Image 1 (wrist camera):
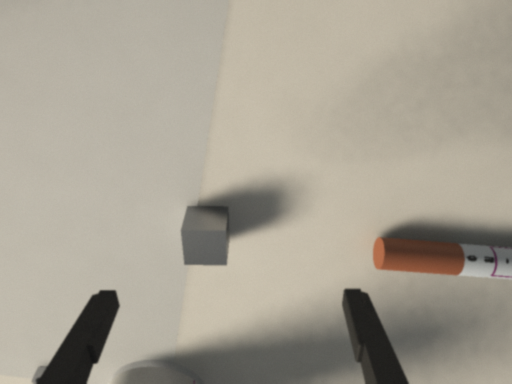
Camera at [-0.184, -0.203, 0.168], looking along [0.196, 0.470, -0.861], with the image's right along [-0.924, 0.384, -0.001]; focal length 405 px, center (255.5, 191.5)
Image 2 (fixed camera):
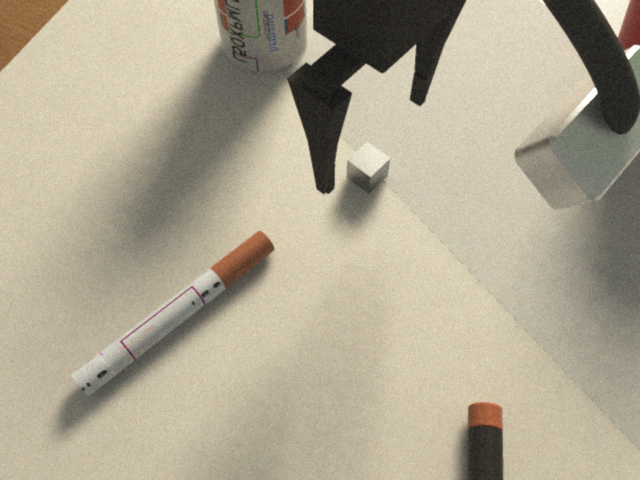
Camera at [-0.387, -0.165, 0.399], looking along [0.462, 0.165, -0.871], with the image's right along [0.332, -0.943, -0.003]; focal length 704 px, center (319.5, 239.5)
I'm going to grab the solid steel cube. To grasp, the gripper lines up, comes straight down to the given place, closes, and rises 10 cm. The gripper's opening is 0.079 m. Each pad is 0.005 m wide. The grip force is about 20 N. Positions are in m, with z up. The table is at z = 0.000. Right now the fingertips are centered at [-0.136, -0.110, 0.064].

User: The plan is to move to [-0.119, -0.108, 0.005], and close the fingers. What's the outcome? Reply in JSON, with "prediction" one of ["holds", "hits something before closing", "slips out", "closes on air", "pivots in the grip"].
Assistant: {"prediction": "holds"}

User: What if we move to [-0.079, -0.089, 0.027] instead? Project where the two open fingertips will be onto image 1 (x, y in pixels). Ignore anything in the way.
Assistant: [63, 303] and [227, 302]

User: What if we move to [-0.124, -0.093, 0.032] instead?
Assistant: [137, 277] and [315, 276]
